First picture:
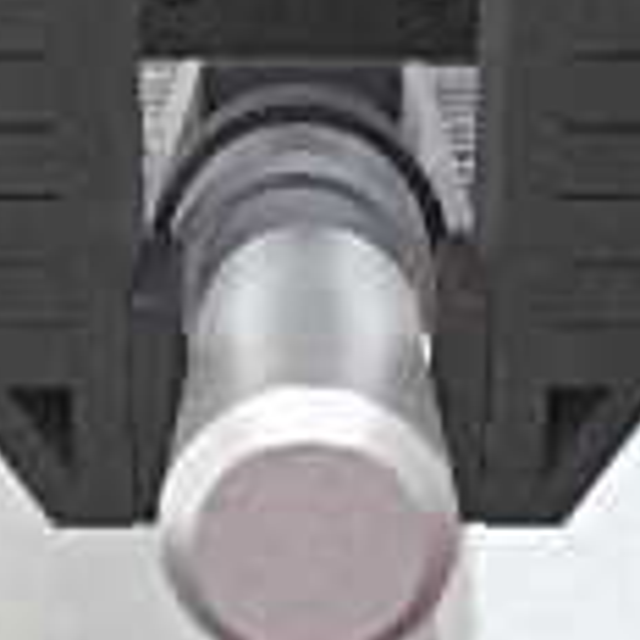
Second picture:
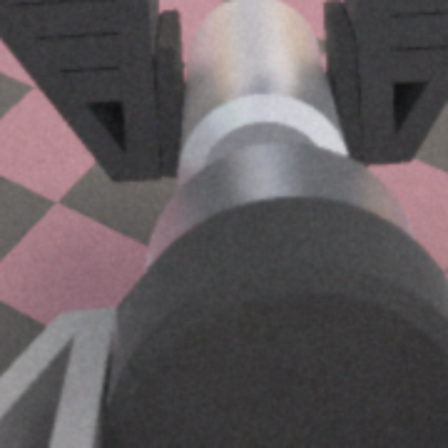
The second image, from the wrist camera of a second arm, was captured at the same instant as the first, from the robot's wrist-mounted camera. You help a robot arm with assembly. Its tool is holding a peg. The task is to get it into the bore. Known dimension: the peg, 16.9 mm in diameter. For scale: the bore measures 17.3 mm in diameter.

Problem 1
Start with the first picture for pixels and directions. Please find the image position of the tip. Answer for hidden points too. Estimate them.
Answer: x=308, y=332
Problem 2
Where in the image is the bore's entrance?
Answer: x=298, y=296
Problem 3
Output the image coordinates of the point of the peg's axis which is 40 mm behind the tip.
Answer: x=308, y=538
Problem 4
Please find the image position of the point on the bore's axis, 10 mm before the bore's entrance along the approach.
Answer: x=297, y=331
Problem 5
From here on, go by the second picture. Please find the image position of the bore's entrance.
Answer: x=283, y=273
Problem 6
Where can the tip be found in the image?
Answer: x=265, y=185
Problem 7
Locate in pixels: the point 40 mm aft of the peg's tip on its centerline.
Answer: x=253, y=60
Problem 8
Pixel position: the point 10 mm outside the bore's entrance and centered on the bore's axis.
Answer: x=277, y=223
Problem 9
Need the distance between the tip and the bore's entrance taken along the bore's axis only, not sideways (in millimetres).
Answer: 15.5 mm
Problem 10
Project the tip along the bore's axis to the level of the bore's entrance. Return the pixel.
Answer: x=271, y=257
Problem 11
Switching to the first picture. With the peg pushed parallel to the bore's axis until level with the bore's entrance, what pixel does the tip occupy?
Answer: x=308, y=279
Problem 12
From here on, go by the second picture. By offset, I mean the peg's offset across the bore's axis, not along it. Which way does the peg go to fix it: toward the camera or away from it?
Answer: Away from the camera, 1.5 mm.
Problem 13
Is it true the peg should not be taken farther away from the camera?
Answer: No
